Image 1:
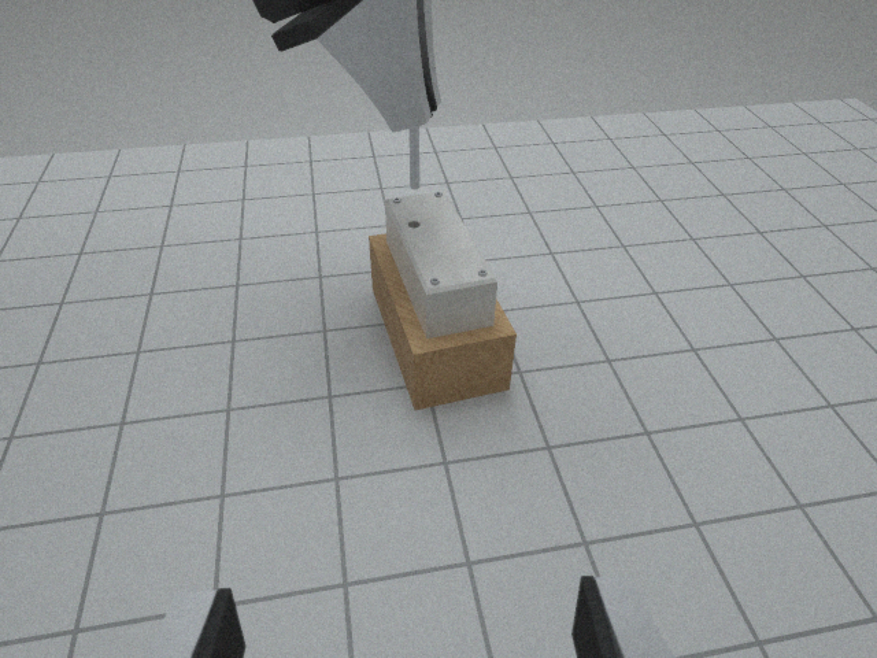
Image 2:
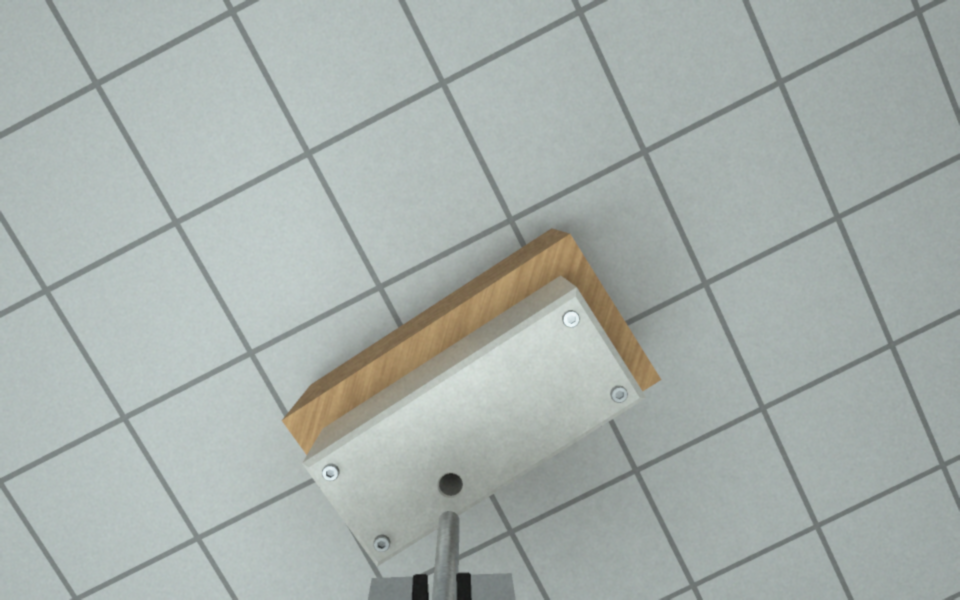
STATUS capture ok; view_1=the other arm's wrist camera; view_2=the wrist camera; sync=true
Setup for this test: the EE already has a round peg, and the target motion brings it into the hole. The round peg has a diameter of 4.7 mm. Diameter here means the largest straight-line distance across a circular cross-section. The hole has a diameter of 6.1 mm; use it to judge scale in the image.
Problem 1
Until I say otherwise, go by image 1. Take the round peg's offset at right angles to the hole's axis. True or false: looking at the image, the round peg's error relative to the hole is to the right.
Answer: True

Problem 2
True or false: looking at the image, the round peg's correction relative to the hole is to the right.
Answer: False

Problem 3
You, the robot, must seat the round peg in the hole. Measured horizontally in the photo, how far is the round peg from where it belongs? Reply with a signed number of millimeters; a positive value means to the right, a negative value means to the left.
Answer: +0.8 mm
